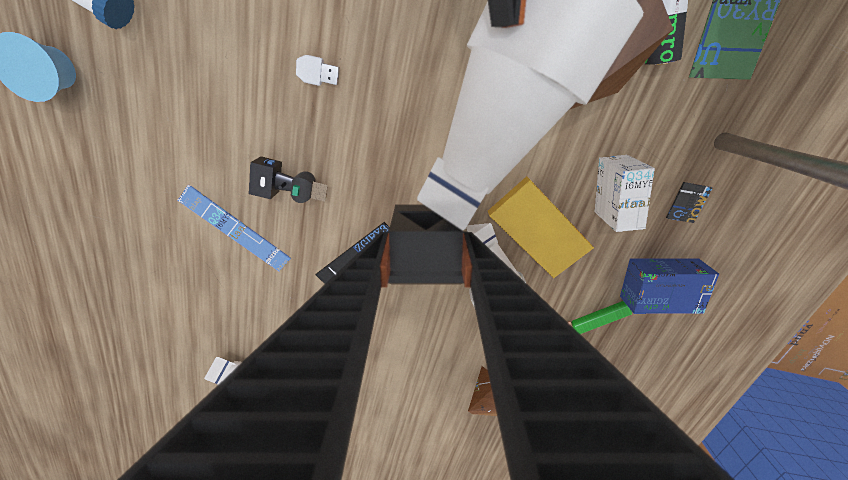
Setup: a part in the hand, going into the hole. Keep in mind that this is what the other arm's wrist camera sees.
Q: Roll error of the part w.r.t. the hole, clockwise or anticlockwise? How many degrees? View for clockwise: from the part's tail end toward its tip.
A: 33 degrees anticlockwise

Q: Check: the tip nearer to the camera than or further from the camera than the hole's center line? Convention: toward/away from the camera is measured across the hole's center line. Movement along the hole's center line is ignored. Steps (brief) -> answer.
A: Tip at (445, 213), hole at (426, 216)
Gap along the axis ≈ 3.4 mm
Pushed straight in, it lands at (445, 220)
Its miss has a component of 3.8 px nearer to the camera
Scale that way ≈ 0.82 px/mm
Offset = 3.8 / 0.82 = 4.6 mm
Final answer: Nearer

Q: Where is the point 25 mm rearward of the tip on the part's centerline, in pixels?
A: (475, 159)

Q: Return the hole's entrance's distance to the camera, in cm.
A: 15.9 cm

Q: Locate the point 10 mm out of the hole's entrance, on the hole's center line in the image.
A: (426, 194)

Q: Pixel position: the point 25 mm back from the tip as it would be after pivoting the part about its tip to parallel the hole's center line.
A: (447, 152)
